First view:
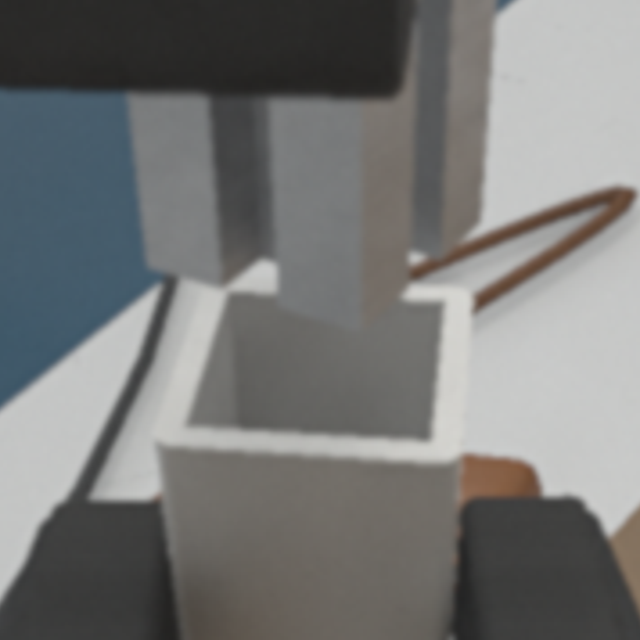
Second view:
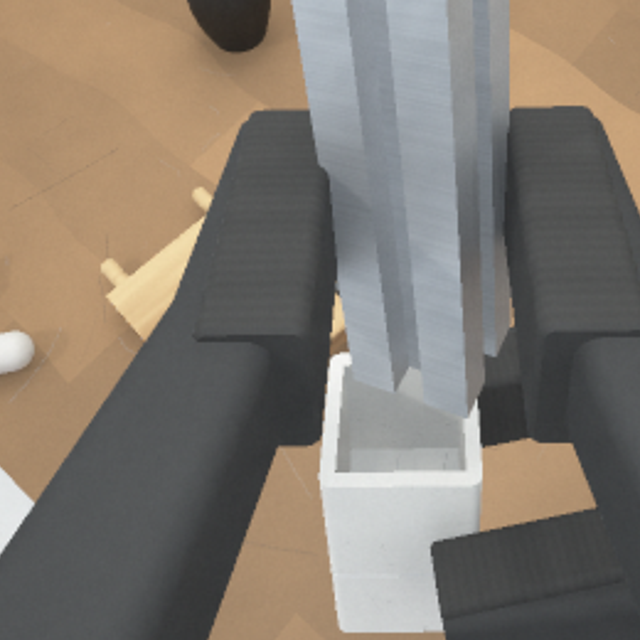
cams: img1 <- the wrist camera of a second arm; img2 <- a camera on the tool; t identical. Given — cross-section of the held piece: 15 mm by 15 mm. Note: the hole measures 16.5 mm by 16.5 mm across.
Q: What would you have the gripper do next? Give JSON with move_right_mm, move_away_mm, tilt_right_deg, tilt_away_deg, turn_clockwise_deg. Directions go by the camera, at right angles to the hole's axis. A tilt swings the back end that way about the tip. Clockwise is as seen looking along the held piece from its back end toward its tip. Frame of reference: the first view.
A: {"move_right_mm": 0.0, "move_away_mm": 4.4, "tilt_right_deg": 0, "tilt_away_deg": -3, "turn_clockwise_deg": -25}

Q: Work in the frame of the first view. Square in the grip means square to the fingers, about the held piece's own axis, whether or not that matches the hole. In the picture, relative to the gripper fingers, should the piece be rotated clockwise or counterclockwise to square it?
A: It should be rotated counterclockwise.

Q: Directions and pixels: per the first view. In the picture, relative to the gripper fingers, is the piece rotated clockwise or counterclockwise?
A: It's rotated clockwise.

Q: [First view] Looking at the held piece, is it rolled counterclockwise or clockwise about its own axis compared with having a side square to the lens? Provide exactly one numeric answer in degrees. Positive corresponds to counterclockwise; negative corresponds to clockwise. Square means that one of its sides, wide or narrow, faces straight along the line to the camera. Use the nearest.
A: -32

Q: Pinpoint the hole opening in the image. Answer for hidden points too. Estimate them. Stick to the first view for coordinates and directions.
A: (321, 360)

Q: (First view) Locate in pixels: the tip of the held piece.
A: (317, 244)

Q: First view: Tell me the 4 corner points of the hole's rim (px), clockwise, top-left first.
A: (227, 290), (445, 301), (431, 442), (184, 427)

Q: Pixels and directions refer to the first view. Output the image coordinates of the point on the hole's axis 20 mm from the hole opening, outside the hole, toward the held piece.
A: (314, 91)

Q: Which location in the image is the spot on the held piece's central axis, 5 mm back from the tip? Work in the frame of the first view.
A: (316, 168)

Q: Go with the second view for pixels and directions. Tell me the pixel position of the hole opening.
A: (401, 415)

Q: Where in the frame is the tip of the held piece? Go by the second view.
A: (434, 351)

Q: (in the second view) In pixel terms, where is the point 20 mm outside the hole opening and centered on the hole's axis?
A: (397, 312)

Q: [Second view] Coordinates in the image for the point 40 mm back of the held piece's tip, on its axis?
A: (413, 89)

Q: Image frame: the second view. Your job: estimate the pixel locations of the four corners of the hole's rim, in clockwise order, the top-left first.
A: (343, 365), (460, 363), (466, 471), (335, 472)

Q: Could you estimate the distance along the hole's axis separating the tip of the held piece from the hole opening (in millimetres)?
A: 12 mm

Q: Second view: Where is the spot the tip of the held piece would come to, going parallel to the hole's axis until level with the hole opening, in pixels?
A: (434, 410)

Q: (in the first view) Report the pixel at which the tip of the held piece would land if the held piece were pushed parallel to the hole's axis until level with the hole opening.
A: (322, 399)

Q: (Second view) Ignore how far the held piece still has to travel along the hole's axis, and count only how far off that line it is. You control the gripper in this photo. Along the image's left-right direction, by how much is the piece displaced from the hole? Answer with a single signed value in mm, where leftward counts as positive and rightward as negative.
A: -4 mm

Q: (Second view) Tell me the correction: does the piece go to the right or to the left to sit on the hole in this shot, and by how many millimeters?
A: To the left, 4 millimeters
